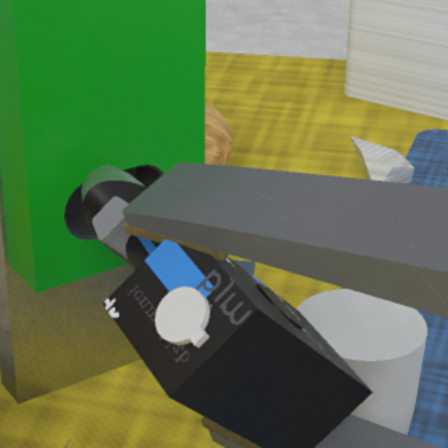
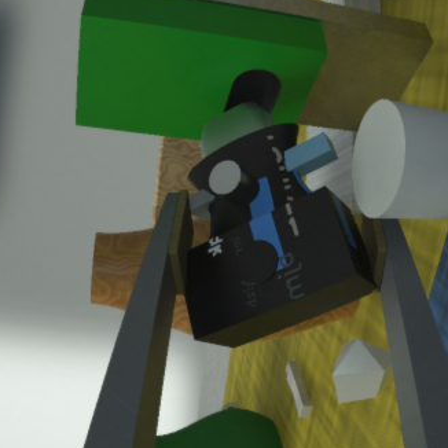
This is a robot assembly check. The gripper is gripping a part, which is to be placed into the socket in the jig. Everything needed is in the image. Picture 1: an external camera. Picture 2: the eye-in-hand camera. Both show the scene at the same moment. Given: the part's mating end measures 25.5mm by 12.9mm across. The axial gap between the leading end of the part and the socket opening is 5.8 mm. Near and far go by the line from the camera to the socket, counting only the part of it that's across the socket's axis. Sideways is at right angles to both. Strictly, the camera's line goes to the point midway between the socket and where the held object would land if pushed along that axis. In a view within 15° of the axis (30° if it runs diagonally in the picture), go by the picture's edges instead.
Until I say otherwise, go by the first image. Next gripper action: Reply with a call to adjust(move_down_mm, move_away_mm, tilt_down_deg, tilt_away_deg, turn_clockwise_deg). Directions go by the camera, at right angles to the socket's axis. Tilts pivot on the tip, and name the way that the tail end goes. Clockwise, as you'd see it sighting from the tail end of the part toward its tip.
adjust(1.3, 6.9, -10, -6, -46)
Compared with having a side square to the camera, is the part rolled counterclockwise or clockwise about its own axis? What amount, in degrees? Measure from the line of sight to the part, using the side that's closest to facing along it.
10 degrees counterclockwise
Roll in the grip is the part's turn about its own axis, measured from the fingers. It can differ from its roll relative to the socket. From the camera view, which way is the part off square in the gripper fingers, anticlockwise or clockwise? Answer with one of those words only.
anticlockwise
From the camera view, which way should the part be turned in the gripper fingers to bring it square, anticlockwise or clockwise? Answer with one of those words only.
clockwise
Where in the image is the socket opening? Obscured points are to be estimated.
[117, 202]
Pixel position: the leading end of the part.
[114, 193]
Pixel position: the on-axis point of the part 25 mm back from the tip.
[167, 258]
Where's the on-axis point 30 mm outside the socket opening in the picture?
[186, 254]
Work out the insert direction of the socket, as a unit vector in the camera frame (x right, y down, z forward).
[-0.46, -0.38, 0.80]
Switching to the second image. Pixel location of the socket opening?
[251, 100]
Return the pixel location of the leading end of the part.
[232, 119]
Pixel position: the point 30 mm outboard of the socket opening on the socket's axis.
[257, 174]
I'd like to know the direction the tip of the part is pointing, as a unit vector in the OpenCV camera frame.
[-0.26, -0.79, 0.56]
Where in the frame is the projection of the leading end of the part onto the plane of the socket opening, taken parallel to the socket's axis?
[231, 106]
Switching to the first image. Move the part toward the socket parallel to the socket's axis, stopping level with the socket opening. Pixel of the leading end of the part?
[102, 184]
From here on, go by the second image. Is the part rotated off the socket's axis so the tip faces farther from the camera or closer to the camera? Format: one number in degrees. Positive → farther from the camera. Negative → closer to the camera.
-6
